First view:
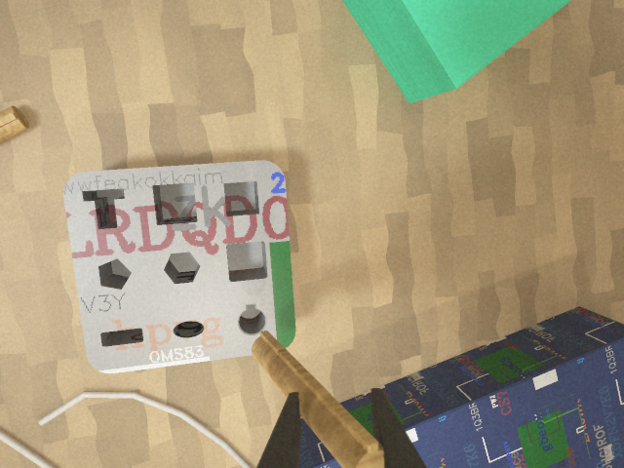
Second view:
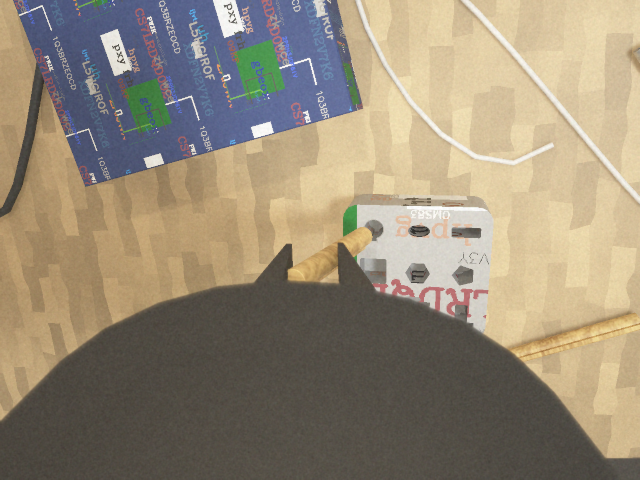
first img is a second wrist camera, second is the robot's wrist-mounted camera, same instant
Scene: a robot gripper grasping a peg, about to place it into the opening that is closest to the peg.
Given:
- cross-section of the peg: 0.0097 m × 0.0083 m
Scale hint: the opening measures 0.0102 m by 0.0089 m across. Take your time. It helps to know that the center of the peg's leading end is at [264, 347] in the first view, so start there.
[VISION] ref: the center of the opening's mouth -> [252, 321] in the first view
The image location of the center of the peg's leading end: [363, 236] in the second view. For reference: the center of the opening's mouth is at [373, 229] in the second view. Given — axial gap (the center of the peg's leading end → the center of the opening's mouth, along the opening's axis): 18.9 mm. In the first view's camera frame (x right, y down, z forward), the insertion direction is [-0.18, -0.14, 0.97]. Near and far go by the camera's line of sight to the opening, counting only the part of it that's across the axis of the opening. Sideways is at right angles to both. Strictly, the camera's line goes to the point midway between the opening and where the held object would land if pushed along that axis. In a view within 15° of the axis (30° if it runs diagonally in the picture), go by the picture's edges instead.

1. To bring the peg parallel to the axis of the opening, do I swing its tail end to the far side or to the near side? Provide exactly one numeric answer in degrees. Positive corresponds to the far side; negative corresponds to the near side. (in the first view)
-4

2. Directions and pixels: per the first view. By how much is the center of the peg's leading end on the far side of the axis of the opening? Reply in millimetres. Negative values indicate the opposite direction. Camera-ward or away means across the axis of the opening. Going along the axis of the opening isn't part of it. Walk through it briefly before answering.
The first view: tip at [264, 347], opening at [252, 321]
The second view: tip at [363, 236], opening at [373, 229]
Let g be the gap along the axis, d the offset away from the first view's camera, and s the offset to the right in the first view
s ≈ 2.0 mm
In the first view it looks 8.4 mm out along the axis: 0.32 g + 0.95 d - 0.02 s = 8.4
In the second view it looks 4.3 mm out along the axis: 0.29 g - 0.85 d + 0.45 s = 4.3
Solving: g = 19.0 mm, d = 2.5 mm
=> +2.5
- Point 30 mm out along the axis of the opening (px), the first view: [259, 356]
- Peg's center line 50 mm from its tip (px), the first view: [341, 434]
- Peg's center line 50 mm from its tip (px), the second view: [311, 269]
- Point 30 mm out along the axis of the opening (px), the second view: [365, 248]
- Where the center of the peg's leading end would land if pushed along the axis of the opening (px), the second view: [368, 224]
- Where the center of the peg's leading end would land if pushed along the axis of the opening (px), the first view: [259, 327]
